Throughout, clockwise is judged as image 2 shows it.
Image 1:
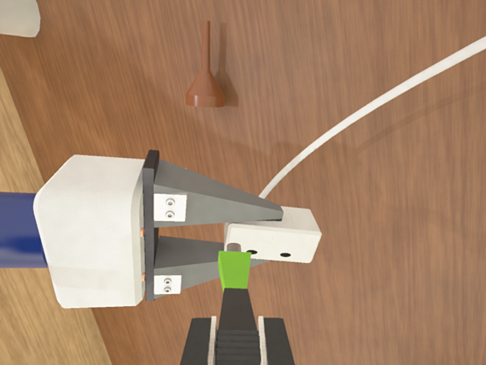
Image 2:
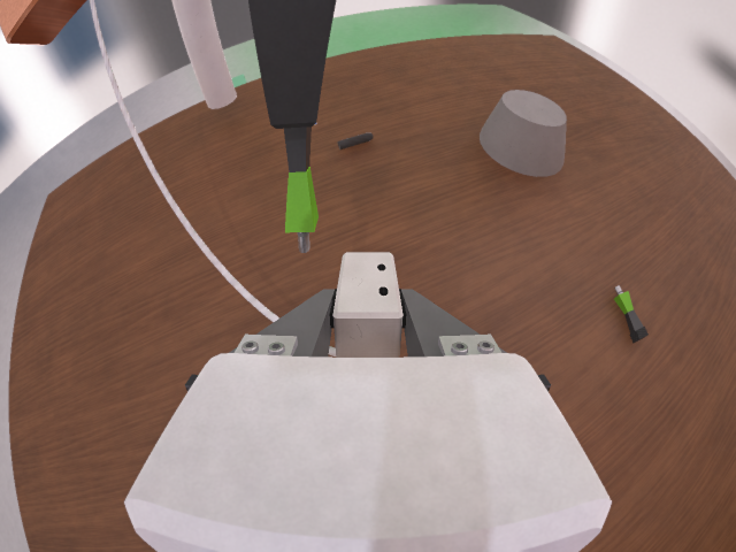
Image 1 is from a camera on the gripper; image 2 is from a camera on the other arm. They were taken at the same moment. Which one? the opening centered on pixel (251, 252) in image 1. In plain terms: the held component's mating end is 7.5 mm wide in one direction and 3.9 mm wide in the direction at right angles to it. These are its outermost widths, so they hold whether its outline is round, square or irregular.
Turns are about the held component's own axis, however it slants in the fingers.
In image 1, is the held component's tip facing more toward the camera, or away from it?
away
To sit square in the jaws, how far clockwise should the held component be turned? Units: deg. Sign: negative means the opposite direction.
-5.7
